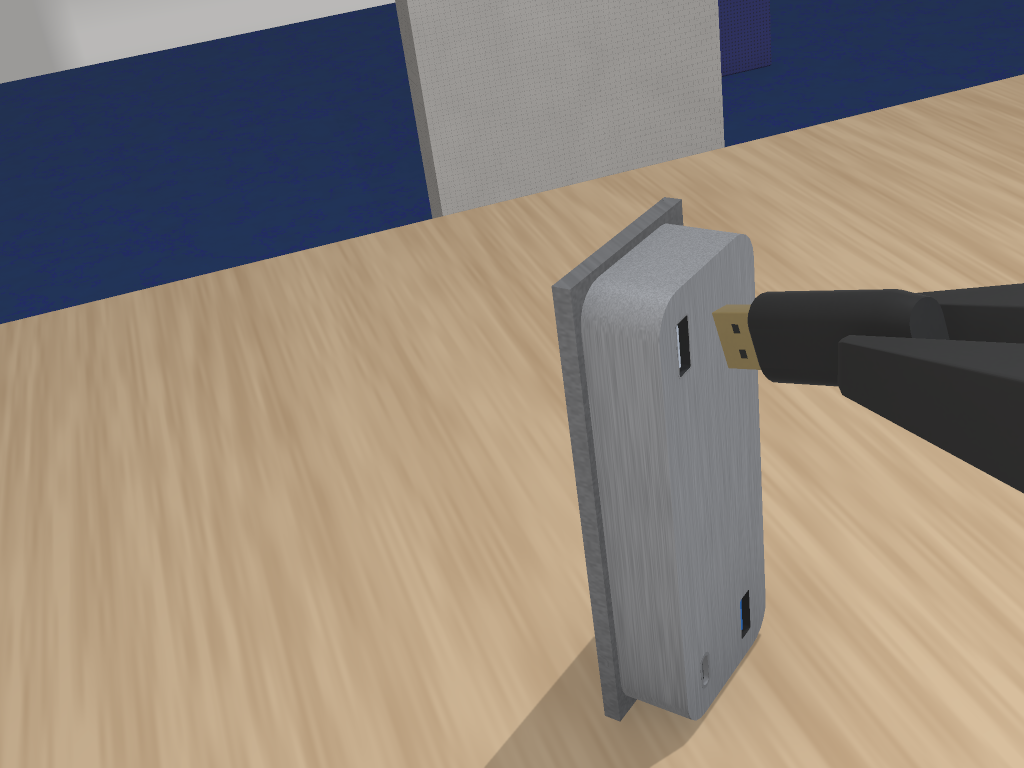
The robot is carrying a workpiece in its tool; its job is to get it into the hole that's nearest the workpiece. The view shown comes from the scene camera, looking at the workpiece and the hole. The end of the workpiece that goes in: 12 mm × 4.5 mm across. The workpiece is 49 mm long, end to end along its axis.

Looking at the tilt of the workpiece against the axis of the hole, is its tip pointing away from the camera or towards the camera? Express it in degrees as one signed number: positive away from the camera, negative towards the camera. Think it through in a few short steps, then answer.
If it were straight, the workpiece would be seen about 66° from end-on
It's seen about 43° from end-on
Its tail end leans 66 - 43 = 23° towards the camera, so its tip points away from the camera
Final answer: 23

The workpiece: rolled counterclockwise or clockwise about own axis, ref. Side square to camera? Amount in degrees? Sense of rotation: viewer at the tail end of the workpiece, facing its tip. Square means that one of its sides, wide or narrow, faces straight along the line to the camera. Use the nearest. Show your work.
Across its tip, its midline runs from [718, 308] to [735, 364]
Square to the camera, that would run from [728, 306] to [726, 366]
So it's rolled about 24° counterclockwise
Final answer: 24° counterclockwise

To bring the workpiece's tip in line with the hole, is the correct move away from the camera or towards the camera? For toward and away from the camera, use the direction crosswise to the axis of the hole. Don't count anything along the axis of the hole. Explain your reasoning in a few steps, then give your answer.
Tip at [727, 336], hole at [683, 346]
Gap along the axis ≈ 10.5 mm
Pushed straight in, it lands at [679, 327]
Its miss has a component of 7.4 px towards the camera
Scale that way ≈ 2.14 px/mm
Offset = 7.4 / 2.14 = 3.5 mm
Final answer: Away

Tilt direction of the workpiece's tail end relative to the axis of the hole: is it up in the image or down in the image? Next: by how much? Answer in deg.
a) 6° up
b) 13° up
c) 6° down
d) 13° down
a

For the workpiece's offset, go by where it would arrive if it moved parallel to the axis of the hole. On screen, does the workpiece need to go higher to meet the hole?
No

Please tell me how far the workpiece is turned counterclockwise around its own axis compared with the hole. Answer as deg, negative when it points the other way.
-2
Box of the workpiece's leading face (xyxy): [710, 303, 743, 368]
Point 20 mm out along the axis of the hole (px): [774, 364]
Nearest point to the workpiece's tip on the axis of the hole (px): [730, 355]
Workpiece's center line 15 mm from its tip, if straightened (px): [798, 349]
